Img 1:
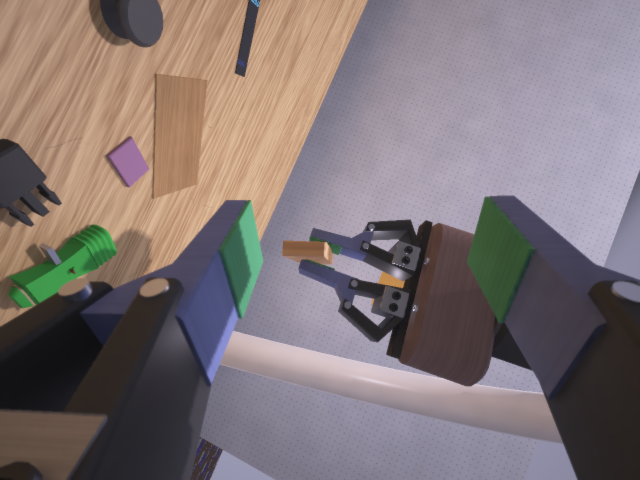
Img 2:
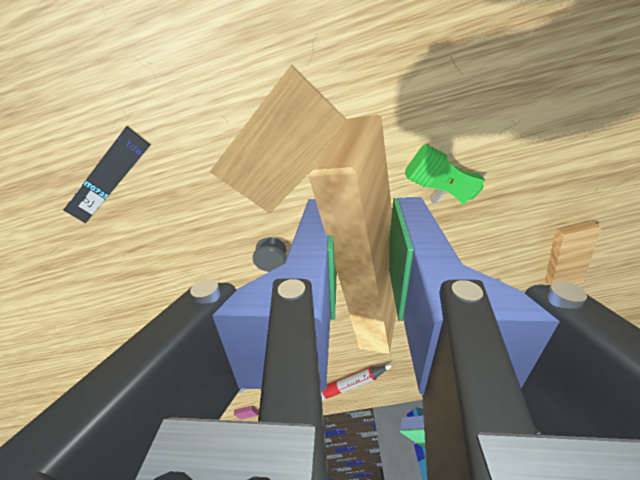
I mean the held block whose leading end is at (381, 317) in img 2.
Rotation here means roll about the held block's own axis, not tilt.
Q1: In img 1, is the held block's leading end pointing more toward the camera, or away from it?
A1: toward

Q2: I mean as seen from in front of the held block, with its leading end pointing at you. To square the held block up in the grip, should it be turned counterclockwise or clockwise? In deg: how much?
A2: 15° clockwise

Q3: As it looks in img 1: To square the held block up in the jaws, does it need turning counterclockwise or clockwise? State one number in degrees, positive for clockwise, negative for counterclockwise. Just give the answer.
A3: 15

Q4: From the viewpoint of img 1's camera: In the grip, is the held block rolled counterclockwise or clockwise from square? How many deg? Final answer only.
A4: 15° counterclockwise

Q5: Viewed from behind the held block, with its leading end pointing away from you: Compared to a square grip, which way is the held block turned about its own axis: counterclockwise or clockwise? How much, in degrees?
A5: 15° clockwise
